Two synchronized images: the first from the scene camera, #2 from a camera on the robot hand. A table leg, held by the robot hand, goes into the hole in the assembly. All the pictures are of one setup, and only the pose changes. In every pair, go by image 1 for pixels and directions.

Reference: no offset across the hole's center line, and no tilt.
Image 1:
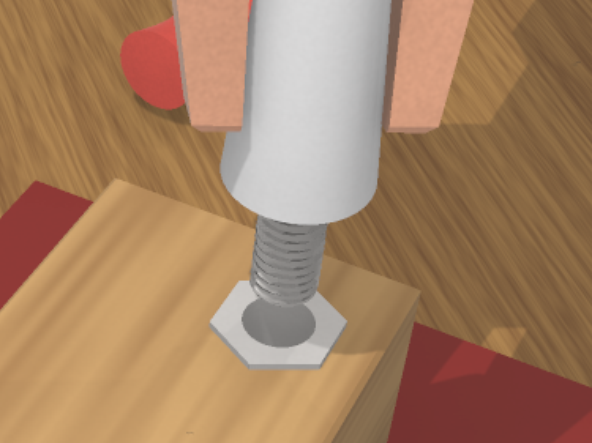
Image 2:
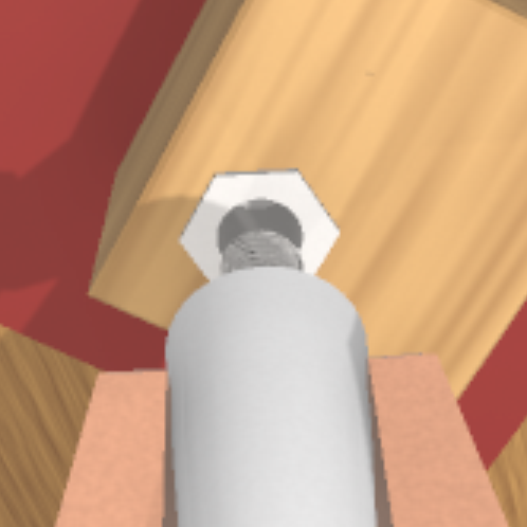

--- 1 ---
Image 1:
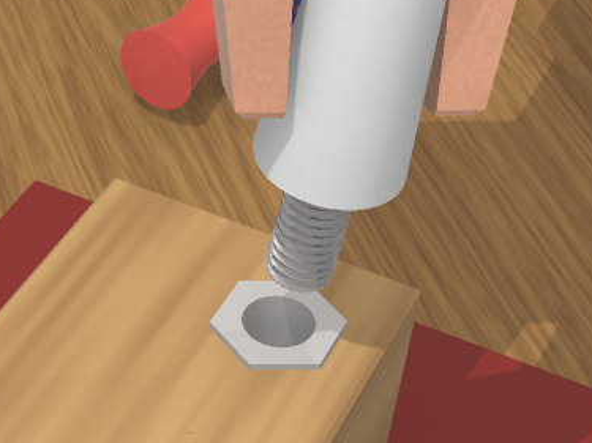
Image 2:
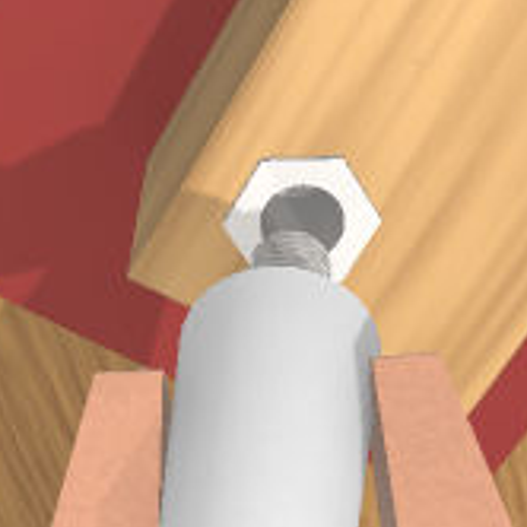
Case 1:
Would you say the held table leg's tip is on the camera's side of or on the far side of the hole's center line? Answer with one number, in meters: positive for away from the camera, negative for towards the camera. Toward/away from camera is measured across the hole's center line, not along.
0.0015
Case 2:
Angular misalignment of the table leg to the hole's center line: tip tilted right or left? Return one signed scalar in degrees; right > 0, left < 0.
-6
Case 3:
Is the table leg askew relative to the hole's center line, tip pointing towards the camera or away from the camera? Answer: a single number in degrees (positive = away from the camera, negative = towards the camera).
-1
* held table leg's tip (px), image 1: [297, 270]
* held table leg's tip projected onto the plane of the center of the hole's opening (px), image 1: [291, 316]

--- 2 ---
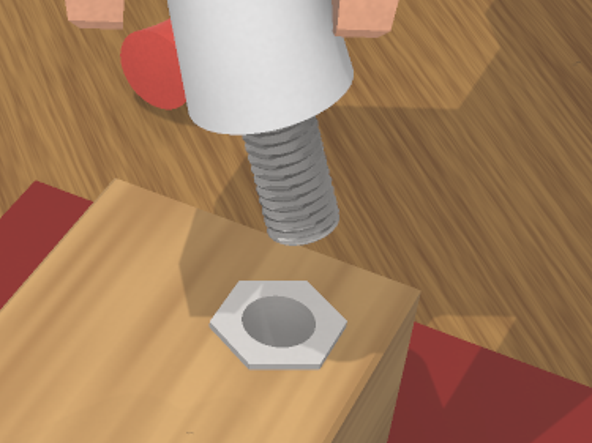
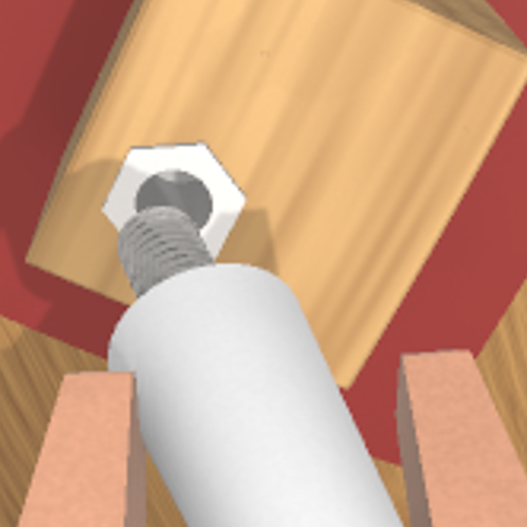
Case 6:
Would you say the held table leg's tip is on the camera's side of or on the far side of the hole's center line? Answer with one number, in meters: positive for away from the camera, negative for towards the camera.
-0.0067
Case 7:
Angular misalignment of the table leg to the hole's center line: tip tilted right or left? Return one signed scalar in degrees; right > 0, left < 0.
19
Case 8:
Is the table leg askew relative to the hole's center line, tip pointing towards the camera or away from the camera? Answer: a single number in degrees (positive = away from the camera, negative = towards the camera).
-7
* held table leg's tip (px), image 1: [304, 226]
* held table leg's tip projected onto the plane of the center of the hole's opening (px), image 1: [285, 354]

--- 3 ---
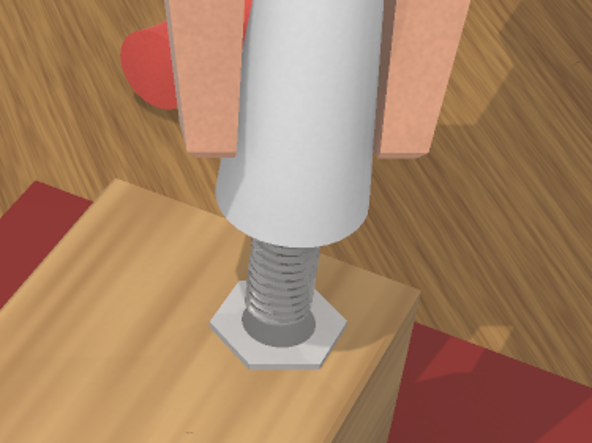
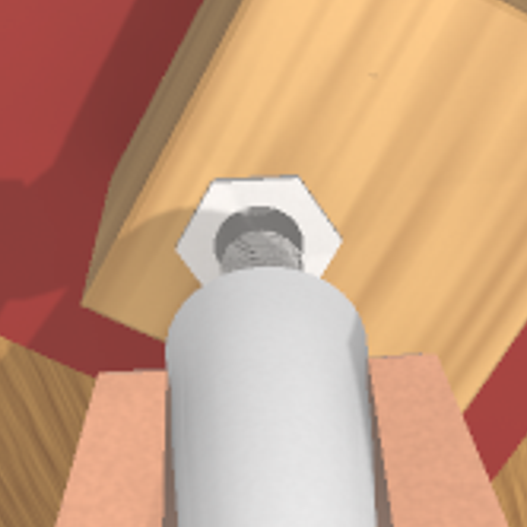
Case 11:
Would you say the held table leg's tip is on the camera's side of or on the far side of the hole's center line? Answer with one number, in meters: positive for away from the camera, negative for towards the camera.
0.0014
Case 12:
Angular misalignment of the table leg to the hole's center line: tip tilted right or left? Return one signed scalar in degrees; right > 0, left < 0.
0
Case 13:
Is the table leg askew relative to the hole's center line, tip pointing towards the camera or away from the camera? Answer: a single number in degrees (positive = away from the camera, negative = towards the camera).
0
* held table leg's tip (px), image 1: [277, 304]
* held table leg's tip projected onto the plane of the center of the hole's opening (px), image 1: [276, 314]

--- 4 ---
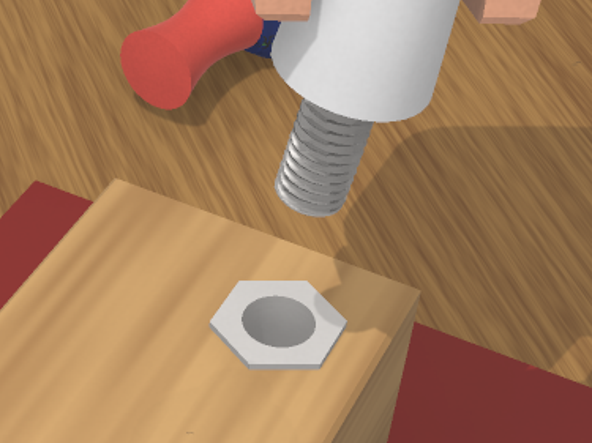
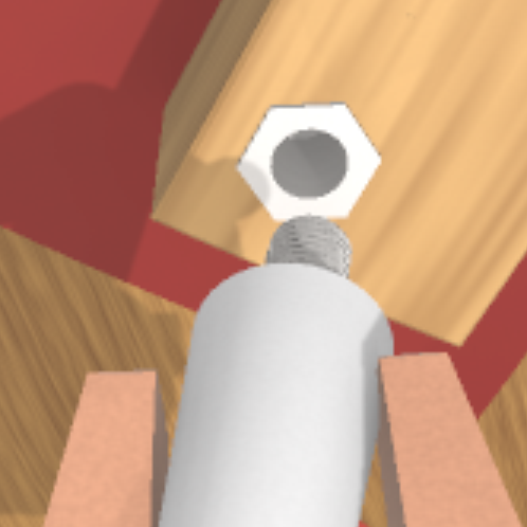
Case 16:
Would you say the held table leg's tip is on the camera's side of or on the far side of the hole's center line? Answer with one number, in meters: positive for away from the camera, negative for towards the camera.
-0.0006
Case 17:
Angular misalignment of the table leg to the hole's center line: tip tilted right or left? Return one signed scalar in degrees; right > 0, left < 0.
-9
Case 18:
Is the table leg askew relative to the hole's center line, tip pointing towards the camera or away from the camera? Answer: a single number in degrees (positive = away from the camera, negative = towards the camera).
-2
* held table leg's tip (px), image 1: [308, 194]
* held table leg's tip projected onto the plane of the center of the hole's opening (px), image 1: [290, 325]
